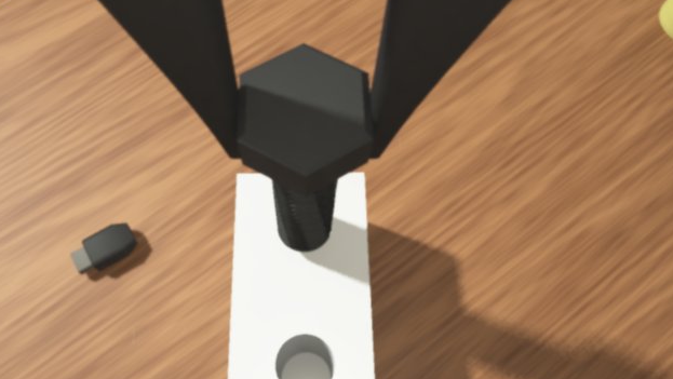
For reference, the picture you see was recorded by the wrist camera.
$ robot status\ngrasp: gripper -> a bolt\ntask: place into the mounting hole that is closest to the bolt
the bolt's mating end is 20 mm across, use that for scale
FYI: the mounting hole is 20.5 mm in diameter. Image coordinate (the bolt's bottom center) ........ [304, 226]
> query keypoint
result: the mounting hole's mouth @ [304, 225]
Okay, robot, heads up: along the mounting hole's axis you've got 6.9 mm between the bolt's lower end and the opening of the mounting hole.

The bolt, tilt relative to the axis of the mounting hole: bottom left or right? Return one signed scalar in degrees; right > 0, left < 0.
-1

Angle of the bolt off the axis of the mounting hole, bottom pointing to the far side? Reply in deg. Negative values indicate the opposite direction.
-1

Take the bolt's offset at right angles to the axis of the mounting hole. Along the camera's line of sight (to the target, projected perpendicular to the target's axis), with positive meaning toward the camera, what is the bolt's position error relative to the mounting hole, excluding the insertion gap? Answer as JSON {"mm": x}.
{"mm": 2.4}

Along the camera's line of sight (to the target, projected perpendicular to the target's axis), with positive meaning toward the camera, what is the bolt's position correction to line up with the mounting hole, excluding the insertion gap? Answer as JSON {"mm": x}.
{"mm": -2.4}
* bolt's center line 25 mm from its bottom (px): [304, 201]
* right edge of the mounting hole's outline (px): [331, 224]
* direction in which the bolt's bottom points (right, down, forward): [0.00, 0.44, 0.90]
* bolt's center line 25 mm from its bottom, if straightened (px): [303, 202]
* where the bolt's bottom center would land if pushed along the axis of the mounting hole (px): [304, 232]
